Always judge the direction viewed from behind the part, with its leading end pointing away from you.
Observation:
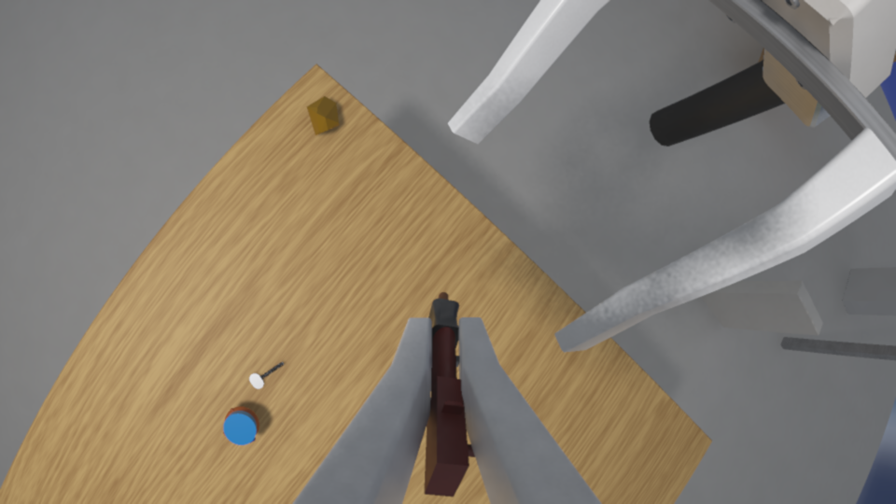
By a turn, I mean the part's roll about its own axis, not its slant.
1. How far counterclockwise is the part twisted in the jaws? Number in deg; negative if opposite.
-13
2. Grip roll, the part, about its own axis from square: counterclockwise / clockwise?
clockwise
